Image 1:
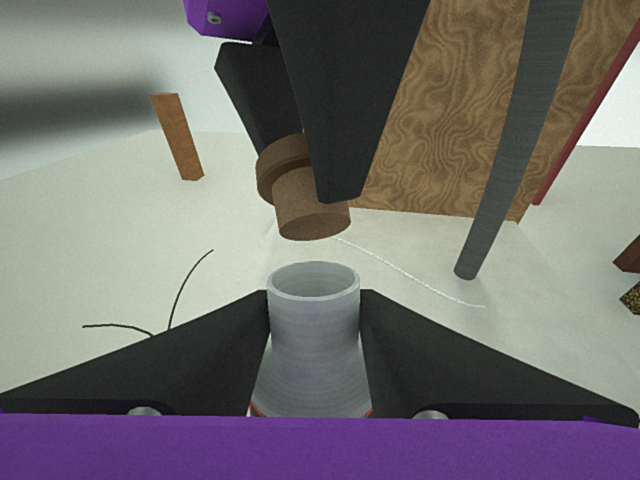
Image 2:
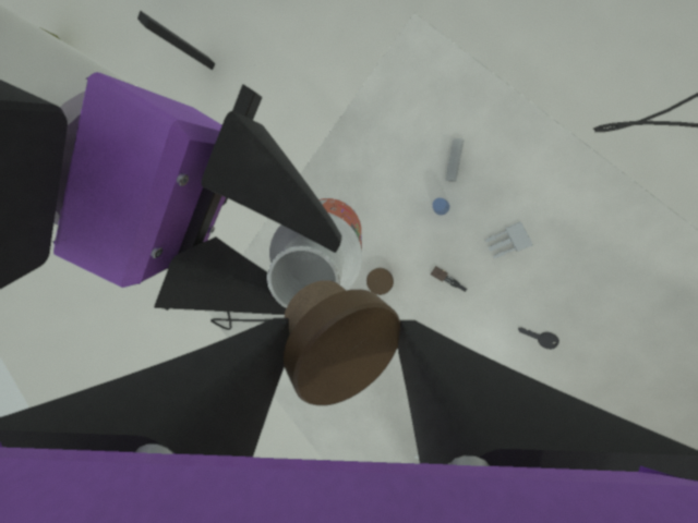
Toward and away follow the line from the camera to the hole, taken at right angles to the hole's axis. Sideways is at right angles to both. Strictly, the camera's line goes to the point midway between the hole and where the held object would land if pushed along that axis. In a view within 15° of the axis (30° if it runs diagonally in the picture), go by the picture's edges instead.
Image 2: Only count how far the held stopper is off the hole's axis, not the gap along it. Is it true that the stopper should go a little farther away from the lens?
No

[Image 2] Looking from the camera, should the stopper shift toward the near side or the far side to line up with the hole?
Near side

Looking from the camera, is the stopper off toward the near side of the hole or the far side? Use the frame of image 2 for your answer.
Far side

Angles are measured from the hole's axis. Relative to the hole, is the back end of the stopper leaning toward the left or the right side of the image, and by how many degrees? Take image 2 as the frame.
Toward the right side, 34 degrees

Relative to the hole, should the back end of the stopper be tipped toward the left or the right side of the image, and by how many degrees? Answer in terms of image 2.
Toward the left side, 34 degrees

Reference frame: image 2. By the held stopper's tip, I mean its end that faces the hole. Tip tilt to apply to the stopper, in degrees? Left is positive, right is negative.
-34°

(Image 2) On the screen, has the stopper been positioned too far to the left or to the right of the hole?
It has been positioned too far to the right.
